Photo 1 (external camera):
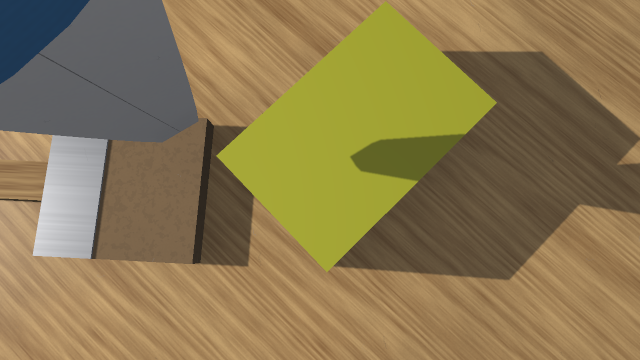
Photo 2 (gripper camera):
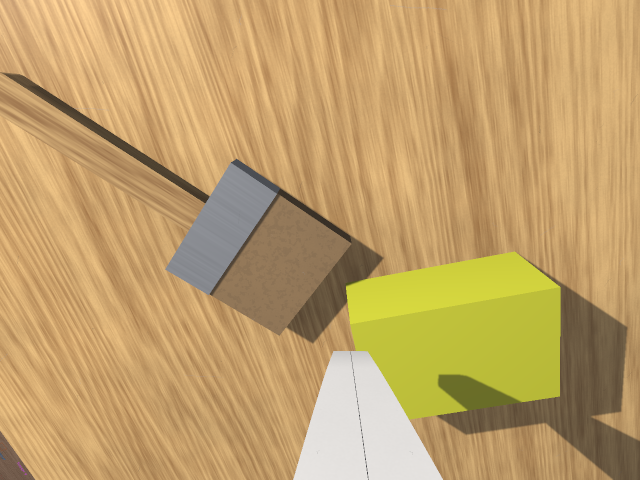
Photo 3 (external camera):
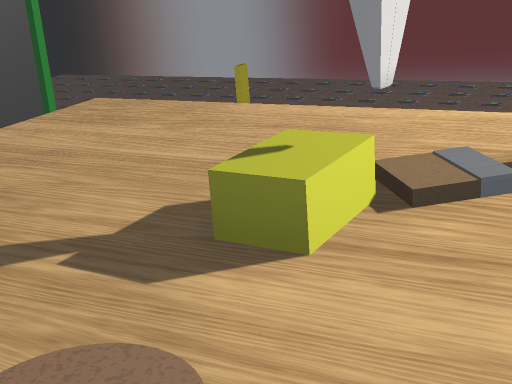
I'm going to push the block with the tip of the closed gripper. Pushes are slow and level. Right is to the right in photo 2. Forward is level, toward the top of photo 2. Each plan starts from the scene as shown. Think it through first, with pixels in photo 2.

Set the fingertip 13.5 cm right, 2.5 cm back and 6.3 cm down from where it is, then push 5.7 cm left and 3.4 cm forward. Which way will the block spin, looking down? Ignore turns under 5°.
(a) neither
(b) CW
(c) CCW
Center of mass: (445, 335)
Path: (584, 324) to (492, 267)
Looking along the push, its line passes 4.2 cm right of the center of mass.
Pushing on the right turns it counterclockwise.
Answer: c

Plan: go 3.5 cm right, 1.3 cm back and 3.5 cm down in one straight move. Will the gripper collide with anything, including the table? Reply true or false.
Path of the gripper's tip: (350, 356) to (417, 332)
Height above the table: 7.2 cm to 3.7 cm
After 4.4 cm, a finger hits the block at (410, 331).
Answer: true

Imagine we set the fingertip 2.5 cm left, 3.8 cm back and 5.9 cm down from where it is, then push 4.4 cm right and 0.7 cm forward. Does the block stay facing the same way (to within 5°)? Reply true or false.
Center of mass: (445, 335)
Path: (297, 346) to (376, 335)
The line of the push goes through the center of mass.
That leaves almost no lever to turn it.
Answer: true

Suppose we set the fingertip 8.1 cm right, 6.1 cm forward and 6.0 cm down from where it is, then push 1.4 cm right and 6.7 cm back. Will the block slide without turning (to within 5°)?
Center of mass: (445, 335)
Path: (516, 169) to (519, 295)
Looking along the push, its line passes 4.3 cm left of the center of mass.
Pushing on the left turns it clockwise.
Answer: No

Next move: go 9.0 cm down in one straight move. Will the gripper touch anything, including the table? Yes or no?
Path of the gripper's tip: (350, 356) to (340, 261)
Height above the table: 7.2 cm to -1.9 cm
After 3.7 cm, a finger hits the block at (362, 322).
Answer: Yes
